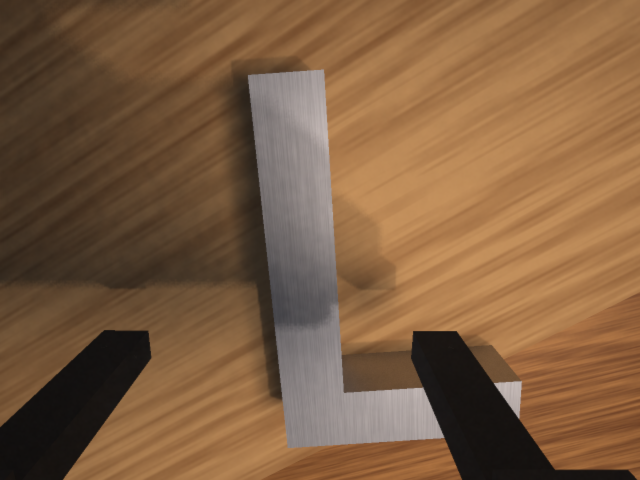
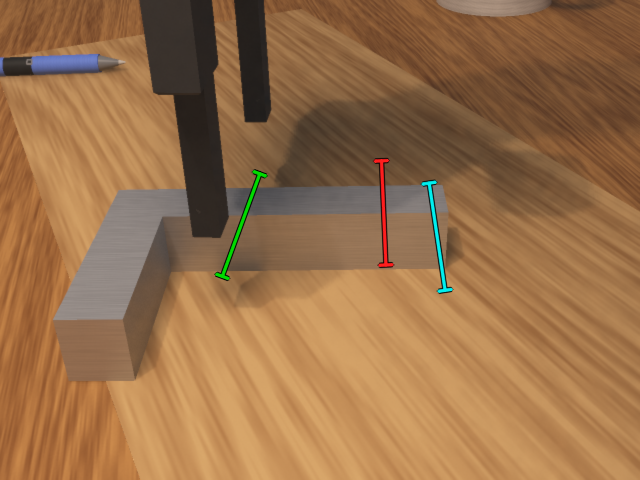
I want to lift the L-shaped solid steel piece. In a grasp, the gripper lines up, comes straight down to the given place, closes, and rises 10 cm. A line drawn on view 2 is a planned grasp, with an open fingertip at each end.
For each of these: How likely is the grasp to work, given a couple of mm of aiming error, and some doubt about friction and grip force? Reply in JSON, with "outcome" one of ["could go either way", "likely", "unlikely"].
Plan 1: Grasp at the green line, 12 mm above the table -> {"outcome": "likely"}
